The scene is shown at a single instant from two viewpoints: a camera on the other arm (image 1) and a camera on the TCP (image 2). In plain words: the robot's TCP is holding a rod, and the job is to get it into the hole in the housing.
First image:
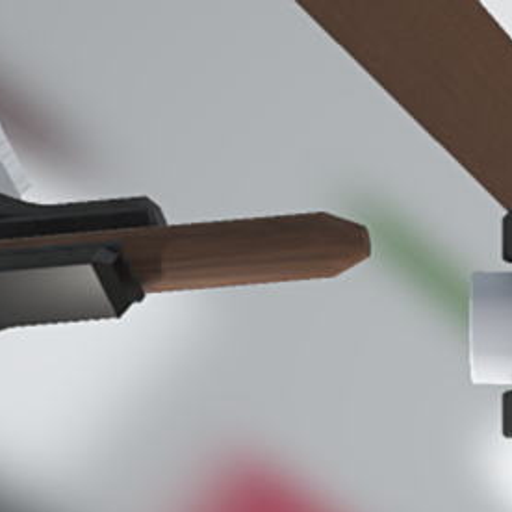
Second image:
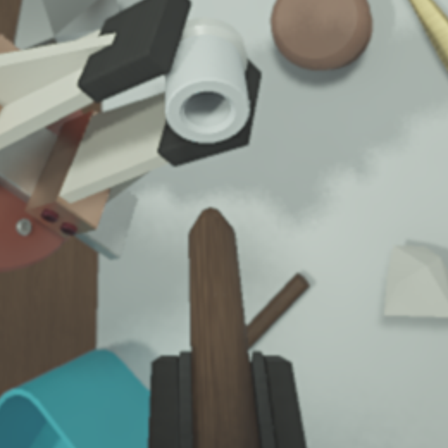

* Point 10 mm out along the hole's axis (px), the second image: (210, 144)
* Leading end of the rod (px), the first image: (367, 241)
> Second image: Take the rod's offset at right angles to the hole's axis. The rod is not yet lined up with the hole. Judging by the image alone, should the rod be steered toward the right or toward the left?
Toward the right
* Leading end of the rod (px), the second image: (210, 215)
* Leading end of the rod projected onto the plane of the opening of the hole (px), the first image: (469, 242)
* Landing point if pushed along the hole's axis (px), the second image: (206, 162)
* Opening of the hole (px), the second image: (207, 112)
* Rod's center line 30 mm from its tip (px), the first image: (172, 258)
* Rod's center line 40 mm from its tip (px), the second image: (222, 402)
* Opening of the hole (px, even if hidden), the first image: (472, 327)
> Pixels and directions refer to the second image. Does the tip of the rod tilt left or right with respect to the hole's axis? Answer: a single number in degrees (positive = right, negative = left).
0
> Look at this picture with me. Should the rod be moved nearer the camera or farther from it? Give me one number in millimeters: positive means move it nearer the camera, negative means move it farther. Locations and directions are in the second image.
+15 mm
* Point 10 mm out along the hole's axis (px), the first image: (412, 327)
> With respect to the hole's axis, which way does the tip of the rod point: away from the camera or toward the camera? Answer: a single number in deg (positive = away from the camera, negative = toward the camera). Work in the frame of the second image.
+6
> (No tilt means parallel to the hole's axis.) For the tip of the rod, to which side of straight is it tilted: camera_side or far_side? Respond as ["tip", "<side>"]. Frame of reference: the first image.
["tip", "camera_side"]
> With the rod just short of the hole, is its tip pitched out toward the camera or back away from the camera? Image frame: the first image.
Out toward the camera
